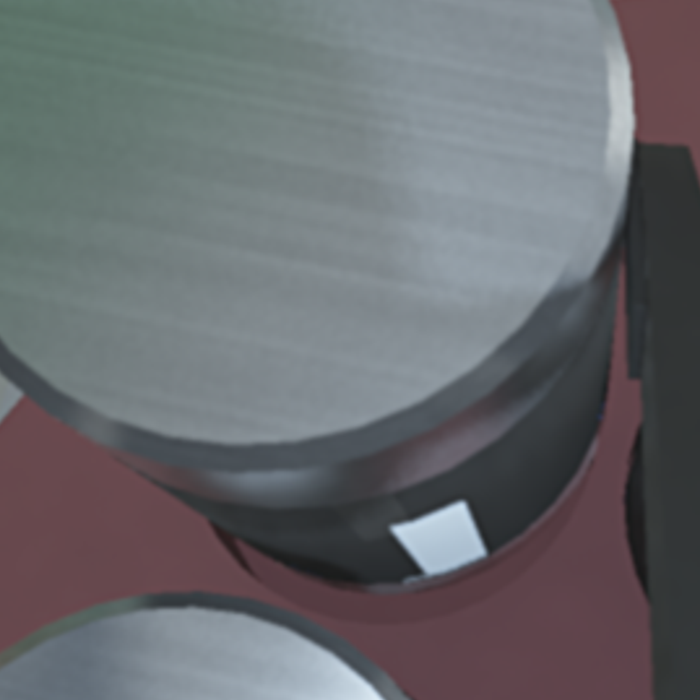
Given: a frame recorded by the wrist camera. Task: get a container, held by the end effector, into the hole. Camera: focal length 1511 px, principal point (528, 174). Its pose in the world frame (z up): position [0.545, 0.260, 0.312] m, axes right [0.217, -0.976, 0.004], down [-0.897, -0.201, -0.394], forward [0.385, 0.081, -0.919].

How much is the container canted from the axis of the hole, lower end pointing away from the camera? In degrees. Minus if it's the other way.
1

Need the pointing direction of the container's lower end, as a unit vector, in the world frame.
[0.04, -0.02, -1.00]

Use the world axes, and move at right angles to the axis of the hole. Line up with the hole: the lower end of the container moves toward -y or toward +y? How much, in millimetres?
+y, 1.2 mm

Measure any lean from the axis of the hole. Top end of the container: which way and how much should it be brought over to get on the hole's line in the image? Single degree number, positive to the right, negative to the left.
2°

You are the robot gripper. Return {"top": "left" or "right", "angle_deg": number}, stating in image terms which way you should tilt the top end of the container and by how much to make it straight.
{"top": "right", "angle_deg": 2}

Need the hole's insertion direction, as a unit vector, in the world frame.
[0.00, 0.00, -1.00]

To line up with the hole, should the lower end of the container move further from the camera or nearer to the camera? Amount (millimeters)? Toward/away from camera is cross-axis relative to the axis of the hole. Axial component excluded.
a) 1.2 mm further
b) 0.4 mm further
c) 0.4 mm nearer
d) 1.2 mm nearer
d

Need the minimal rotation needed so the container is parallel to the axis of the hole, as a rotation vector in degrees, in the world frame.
[1, 2, 0]

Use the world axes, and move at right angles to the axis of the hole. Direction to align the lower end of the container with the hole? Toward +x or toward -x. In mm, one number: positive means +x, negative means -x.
-2.1

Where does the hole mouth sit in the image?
(391, 410)

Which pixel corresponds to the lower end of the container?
(396, 377)

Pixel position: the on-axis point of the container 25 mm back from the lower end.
(376, 333)

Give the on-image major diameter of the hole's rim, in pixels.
418 px

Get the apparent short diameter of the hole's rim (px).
400 px

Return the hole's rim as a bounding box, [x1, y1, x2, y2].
[185, 218, 597, 623]

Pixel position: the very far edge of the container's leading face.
(343, 200)

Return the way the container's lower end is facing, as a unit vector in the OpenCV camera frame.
[0.03, 0.36, 0.93]

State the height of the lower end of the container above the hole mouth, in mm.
12.9 mm

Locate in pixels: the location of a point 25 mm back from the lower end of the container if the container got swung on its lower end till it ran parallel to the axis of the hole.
(382, 326)

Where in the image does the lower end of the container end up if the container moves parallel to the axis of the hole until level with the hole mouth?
(402, 399)

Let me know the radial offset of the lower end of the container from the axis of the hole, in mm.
2.5 mm
